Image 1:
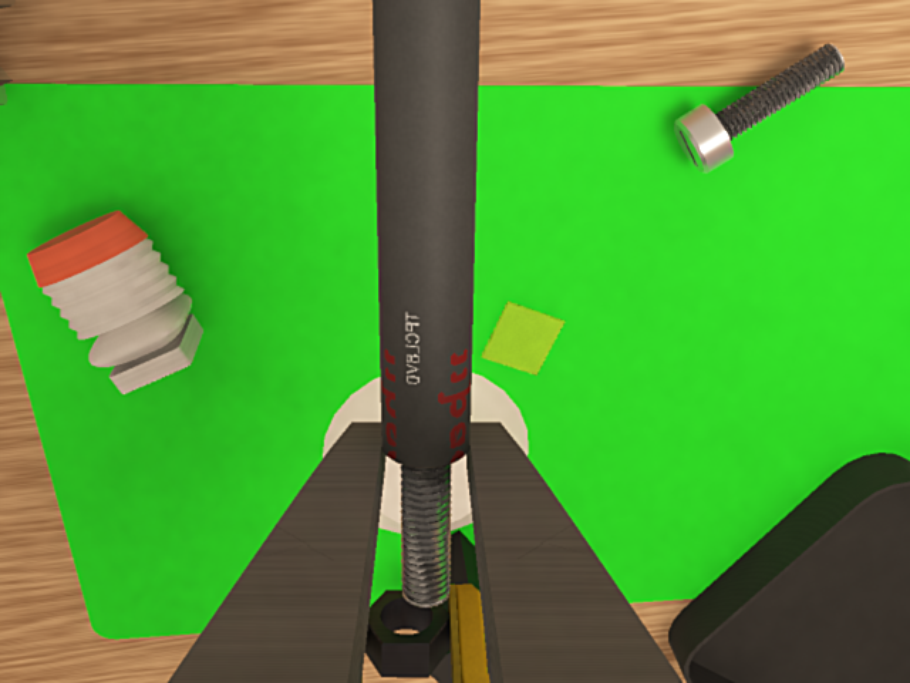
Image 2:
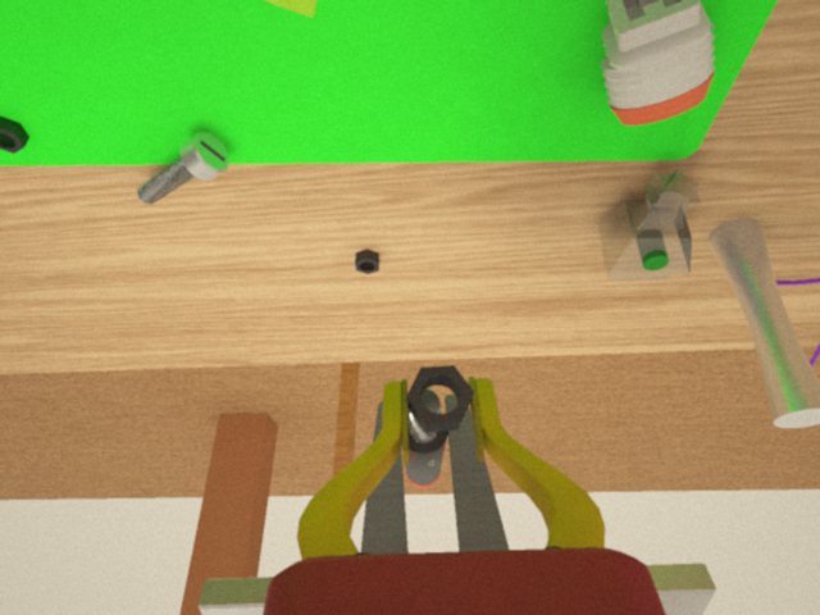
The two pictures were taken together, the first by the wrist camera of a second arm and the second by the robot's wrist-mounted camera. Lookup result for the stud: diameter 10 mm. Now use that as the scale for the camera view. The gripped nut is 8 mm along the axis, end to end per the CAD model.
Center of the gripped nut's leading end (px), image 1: (406, 615)
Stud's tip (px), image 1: (425, 592)
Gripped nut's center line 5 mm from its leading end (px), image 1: (406, 634)
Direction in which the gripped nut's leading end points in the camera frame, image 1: [0.05, -0.93, -0.37]
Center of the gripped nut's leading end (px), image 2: (438, 403)
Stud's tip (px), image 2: (424, 404)
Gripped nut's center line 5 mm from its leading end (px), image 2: (439, 398)
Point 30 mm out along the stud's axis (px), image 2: (425, 371)
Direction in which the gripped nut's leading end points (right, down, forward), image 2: [-0.01, 0.44, 0.90]
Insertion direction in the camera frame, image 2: [0.02, 0.42, 0.91]
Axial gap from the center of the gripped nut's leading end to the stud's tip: 0.0045 m
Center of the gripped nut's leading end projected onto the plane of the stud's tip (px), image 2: (438, 407)
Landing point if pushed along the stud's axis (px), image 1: (406, 597)
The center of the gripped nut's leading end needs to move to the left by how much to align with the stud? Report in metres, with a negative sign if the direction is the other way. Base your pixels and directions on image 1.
-0.0039
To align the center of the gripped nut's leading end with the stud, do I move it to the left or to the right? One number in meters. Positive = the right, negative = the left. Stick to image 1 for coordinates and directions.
+0.0039
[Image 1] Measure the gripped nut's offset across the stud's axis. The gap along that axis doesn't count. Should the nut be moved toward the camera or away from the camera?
away from the camera
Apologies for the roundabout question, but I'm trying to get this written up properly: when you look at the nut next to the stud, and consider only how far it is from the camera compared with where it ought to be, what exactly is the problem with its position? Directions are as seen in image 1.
It's too close to the camera
